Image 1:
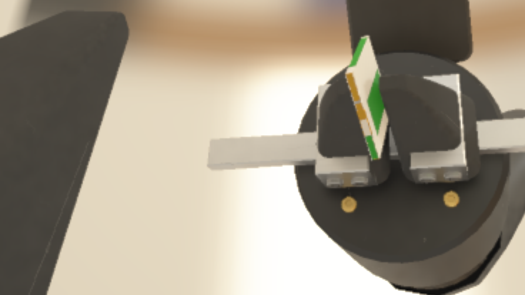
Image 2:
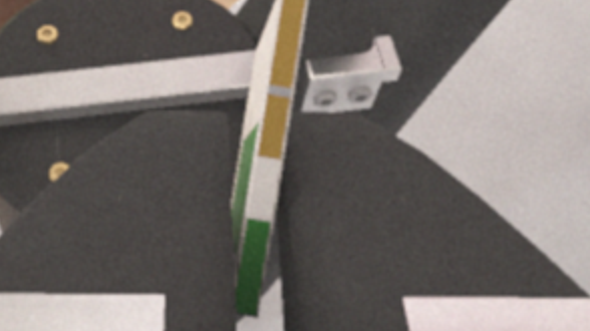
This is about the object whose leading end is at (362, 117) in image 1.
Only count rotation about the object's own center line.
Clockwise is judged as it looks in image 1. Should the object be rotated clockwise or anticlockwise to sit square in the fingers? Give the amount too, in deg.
clockwise, 9°
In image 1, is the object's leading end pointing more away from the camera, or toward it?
toward
